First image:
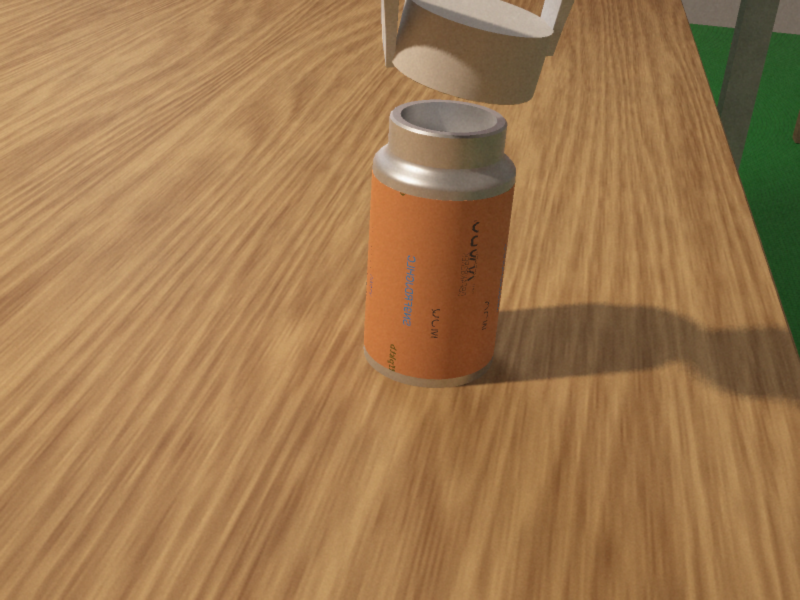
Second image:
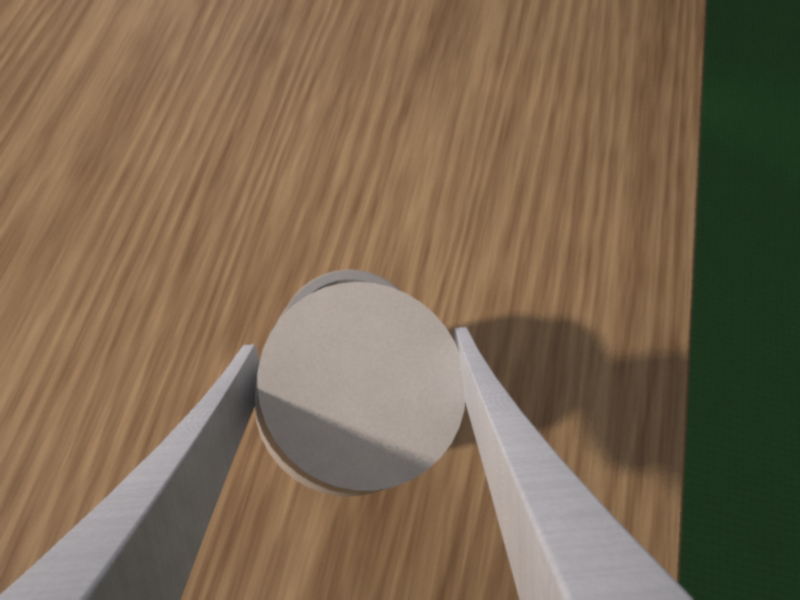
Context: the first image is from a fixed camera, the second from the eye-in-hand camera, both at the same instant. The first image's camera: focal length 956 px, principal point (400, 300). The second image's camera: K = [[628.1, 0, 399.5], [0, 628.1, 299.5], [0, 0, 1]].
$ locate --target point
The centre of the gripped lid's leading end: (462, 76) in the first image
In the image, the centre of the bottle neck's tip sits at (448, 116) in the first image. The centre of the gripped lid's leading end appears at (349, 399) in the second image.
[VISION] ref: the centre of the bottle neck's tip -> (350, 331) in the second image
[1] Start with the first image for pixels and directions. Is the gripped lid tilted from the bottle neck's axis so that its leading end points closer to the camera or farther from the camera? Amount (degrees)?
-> farther, 1 degree
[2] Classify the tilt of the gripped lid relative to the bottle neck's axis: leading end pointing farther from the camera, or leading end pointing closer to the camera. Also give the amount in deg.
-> farther, 1 degree
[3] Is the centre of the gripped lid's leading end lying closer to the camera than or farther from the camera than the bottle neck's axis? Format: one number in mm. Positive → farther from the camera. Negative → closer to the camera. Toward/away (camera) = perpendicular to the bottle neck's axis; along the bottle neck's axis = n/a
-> -26
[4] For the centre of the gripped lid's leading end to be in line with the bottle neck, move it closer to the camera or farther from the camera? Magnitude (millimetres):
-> farther, 26 mm
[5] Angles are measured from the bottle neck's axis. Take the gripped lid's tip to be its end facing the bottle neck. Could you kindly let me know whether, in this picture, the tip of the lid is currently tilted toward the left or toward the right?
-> The tip is tilted toward the left.
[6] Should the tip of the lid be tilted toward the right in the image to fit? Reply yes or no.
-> yes
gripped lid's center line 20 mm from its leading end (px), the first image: (479, 15)
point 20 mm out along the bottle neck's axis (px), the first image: (453, 60)
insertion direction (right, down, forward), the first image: [-0.06, 0.88, 0.48]
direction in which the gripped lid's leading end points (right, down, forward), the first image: [-0.23, 0.84, 0.49]
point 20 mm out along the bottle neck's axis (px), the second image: (350, 306)
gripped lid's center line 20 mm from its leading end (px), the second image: (364, 381)
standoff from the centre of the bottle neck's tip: 22 mm
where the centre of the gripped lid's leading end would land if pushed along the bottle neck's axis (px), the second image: (349, 418)
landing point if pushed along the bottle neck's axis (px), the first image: (456, 141)
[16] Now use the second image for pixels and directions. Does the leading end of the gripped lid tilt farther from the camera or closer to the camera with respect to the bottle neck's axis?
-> farther
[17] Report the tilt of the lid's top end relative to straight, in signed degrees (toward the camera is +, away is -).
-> +2°
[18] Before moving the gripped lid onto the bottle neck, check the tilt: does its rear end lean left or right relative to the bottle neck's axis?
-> right
